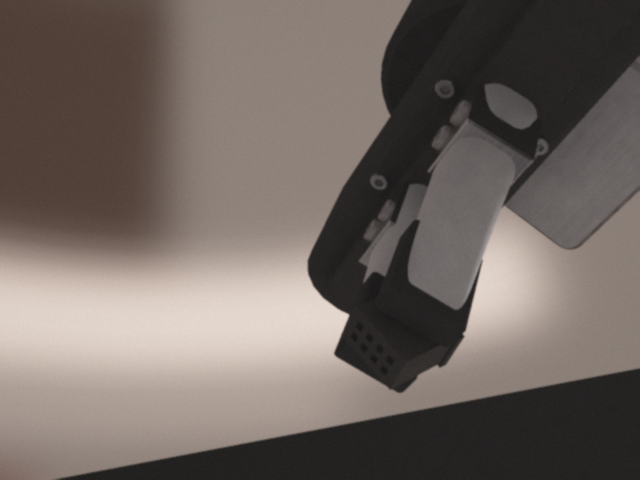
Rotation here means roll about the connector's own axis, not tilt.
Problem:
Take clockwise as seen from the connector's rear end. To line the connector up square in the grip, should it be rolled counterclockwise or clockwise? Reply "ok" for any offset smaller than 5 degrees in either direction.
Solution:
counterclockwise
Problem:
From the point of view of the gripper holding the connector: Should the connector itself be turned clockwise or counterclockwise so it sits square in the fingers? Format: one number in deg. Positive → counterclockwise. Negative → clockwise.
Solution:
10
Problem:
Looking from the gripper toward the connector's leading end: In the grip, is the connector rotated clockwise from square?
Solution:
yes
